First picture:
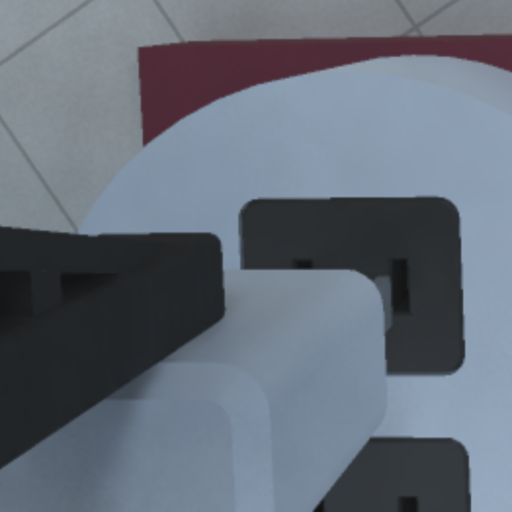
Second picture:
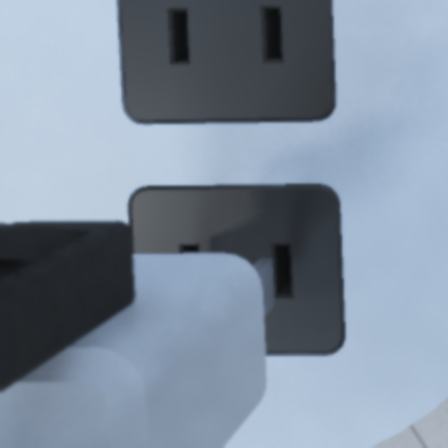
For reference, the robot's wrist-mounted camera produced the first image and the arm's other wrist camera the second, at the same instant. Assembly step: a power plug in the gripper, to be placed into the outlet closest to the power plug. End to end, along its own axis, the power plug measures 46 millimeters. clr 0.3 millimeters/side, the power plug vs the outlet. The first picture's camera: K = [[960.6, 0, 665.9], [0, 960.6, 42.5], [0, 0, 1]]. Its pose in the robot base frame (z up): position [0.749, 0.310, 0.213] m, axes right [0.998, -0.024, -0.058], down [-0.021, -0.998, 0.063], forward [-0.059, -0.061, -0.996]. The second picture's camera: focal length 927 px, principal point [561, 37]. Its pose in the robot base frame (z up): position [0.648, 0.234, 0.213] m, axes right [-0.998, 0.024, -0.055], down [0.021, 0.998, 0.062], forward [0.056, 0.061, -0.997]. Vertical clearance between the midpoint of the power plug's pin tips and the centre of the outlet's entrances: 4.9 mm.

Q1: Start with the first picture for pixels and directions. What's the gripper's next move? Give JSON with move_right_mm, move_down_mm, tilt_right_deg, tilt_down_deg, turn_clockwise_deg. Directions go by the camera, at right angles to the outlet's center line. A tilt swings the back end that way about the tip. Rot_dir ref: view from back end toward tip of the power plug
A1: {"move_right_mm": 0.0, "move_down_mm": -0.1, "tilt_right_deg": 0, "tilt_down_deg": 0, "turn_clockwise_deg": 0}
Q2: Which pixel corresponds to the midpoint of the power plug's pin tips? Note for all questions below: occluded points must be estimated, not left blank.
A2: [336, 300]
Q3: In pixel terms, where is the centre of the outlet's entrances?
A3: [351, 287]
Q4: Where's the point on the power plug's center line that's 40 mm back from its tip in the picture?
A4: [145, 454]
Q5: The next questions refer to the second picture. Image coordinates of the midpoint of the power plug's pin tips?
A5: [221, 281]
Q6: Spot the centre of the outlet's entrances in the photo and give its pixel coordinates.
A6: [236, 270]
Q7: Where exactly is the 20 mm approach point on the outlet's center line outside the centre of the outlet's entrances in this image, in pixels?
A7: [165, 325]
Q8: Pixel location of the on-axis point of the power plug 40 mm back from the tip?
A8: [28, 434]
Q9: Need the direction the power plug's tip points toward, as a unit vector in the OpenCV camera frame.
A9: [0.05, -0.07, 1.00]
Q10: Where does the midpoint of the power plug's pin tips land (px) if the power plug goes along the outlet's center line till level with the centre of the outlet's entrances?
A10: [236, 270]
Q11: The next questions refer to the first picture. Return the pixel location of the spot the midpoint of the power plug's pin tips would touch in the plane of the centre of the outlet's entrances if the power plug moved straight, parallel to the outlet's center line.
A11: [351, 288]
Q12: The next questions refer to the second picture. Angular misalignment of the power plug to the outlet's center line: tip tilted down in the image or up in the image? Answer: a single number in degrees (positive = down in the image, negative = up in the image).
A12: 0
